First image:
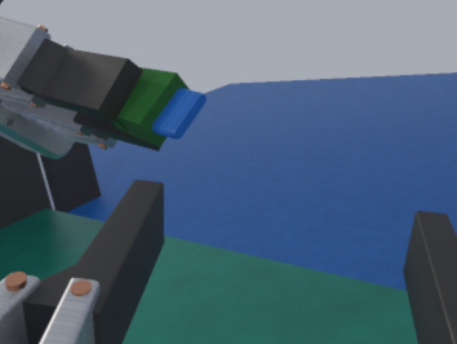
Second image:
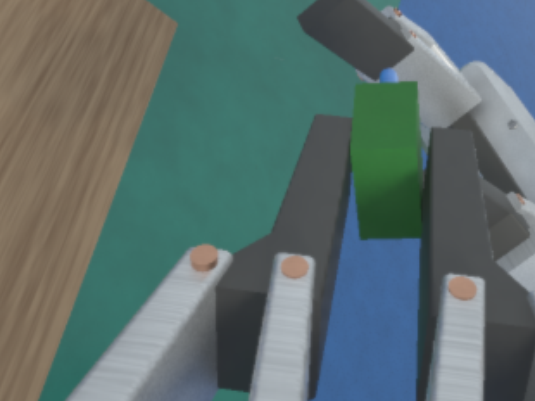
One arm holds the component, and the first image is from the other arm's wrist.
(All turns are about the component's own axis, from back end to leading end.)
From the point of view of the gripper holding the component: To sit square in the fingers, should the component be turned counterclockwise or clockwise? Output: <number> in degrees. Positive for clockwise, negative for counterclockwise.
9
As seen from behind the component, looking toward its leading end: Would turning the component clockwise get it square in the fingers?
Yes
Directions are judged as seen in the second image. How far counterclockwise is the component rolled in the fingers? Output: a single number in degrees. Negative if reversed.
9
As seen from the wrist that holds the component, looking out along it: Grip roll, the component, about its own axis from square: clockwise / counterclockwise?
Counterclockwise
